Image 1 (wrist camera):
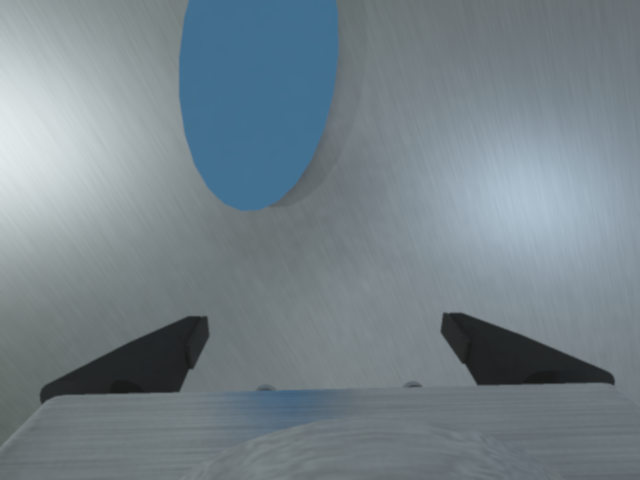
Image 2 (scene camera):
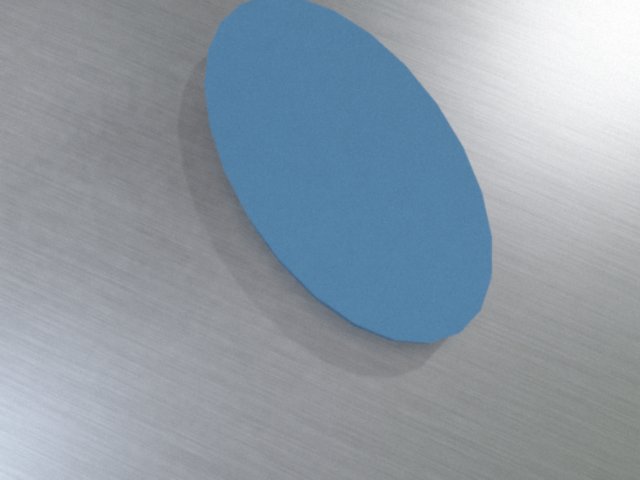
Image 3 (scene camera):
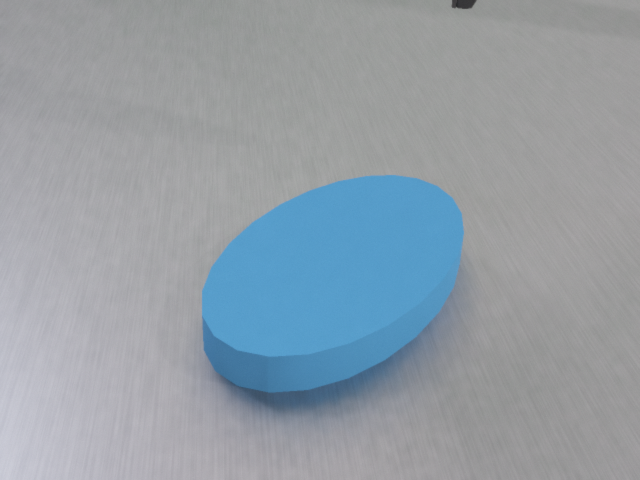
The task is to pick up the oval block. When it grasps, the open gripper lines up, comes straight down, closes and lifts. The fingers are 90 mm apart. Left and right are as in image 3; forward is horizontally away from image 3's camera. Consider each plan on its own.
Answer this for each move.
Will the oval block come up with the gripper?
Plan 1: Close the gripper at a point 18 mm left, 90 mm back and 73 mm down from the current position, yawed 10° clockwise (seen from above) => No.
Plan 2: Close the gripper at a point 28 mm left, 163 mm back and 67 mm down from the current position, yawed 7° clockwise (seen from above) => No.
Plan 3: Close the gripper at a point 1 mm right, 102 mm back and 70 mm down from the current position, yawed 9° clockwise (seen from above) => Yes.
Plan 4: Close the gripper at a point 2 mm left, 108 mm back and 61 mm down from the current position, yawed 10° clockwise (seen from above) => No.
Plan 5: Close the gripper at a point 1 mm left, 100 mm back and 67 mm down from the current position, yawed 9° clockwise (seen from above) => Yes.
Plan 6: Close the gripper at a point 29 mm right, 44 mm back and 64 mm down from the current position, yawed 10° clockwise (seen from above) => No.
